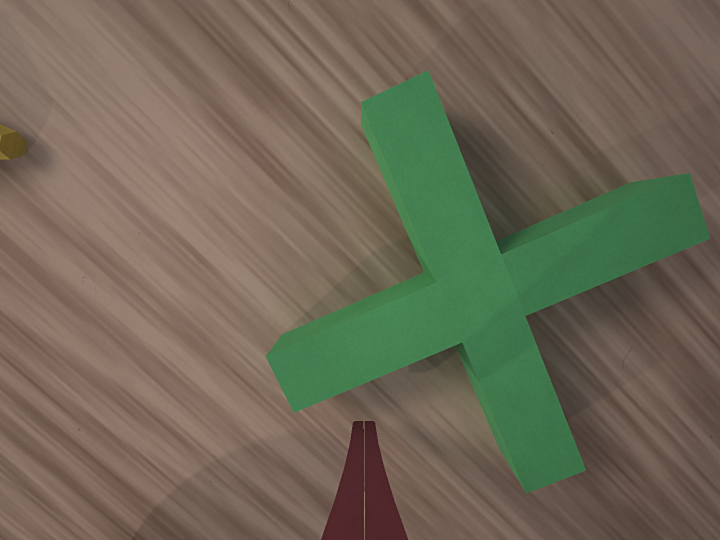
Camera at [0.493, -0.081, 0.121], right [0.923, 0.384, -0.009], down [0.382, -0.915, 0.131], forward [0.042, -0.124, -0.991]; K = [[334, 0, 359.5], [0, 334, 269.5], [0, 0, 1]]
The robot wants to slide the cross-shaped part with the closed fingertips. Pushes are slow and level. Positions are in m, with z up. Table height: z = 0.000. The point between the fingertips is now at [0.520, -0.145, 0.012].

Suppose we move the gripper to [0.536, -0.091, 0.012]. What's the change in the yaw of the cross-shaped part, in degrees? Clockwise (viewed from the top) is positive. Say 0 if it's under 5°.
0
